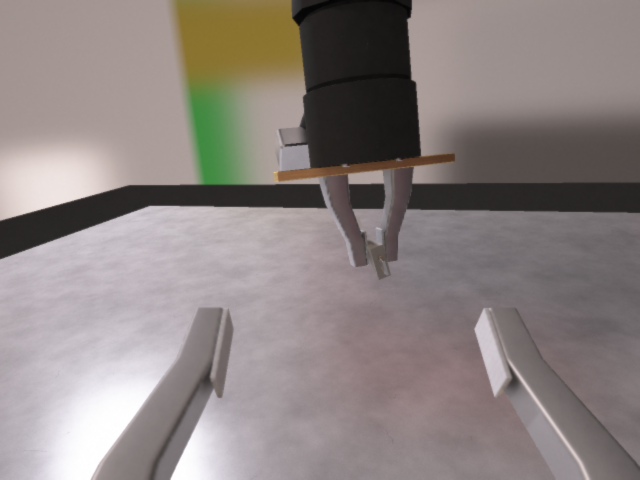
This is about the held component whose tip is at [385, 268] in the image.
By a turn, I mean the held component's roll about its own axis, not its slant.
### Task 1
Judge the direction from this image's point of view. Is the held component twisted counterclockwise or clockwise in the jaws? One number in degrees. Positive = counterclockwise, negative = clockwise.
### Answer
+15
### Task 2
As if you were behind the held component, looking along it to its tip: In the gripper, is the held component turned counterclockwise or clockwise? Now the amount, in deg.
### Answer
15° clockwise
